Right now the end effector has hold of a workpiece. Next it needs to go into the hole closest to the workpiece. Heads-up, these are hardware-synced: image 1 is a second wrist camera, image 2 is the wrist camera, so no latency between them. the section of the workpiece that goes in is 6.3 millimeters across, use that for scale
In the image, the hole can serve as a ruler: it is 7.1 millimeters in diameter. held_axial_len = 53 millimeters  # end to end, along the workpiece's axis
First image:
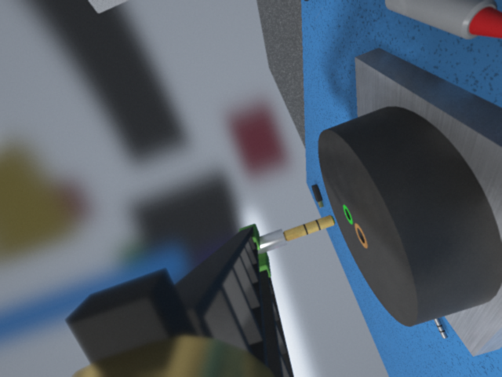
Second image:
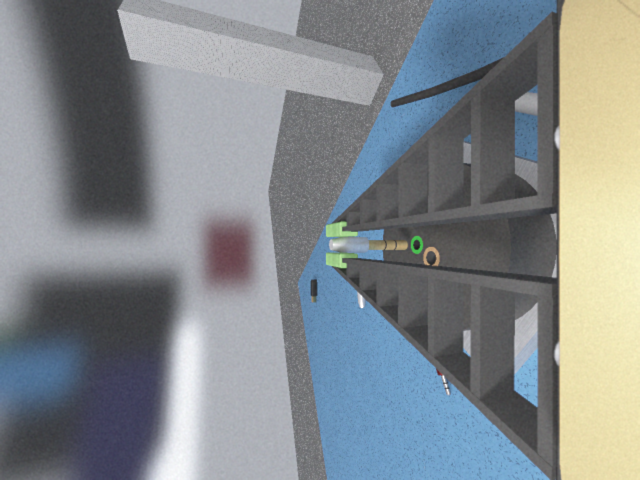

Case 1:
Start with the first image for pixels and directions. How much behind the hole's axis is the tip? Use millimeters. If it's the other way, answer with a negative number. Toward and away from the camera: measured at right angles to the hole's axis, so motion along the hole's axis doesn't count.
0.2
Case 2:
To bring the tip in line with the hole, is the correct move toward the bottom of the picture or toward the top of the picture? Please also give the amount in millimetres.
0.0 mm
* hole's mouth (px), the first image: (347, 214)
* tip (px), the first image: (333, 219)
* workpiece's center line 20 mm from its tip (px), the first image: (300, 231)
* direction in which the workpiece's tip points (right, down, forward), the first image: [0.94, -0.34, -0.08]
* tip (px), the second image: (405, 244)
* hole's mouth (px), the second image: (416, 244)
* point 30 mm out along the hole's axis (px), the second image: (377, 244)
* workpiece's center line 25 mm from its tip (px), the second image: (372, 244)
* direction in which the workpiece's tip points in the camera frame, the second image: [0.95, 0.00, 0.32]
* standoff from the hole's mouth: 8.5 mm
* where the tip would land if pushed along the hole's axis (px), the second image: (416, 245)
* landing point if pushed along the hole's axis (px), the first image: (347, 214)
